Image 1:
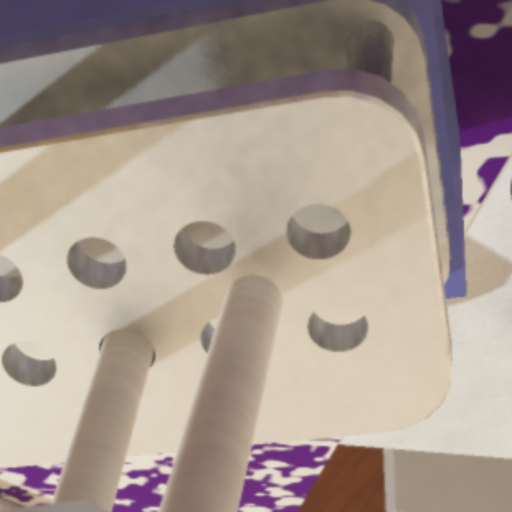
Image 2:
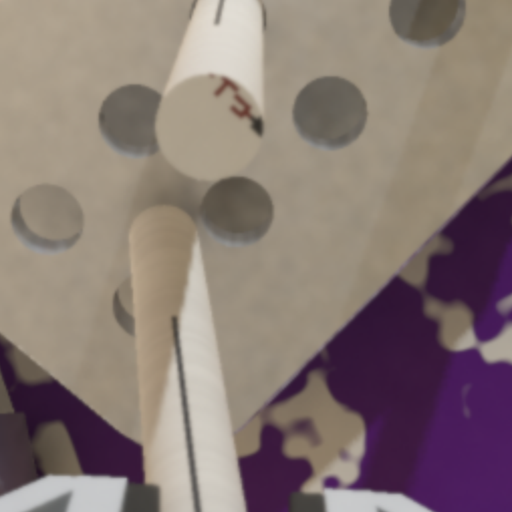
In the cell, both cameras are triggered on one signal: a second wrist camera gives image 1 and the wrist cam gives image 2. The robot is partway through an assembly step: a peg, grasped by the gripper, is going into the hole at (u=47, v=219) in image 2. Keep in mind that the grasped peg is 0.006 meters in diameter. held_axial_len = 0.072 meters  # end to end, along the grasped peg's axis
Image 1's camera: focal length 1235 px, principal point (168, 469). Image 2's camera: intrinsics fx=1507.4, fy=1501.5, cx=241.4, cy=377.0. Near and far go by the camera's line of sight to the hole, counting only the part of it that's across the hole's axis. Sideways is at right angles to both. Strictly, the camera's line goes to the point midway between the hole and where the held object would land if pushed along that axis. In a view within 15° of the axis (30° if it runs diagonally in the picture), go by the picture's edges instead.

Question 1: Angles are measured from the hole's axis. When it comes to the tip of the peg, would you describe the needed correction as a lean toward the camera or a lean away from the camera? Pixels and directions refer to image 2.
Away
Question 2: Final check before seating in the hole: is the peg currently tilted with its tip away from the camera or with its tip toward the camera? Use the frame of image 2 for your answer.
It is tilted with its tip 4° toward the camera.
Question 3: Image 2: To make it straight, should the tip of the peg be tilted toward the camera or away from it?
The tip should be tilted 4° away from the camera.
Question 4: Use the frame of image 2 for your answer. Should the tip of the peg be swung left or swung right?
It should be swung right.
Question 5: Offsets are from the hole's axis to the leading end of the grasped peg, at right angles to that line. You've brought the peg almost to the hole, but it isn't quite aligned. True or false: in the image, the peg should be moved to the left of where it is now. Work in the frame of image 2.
True
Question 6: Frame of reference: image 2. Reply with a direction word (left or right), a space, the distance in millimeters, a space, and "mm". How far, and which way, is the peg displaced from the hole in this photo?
right 10.1 mm
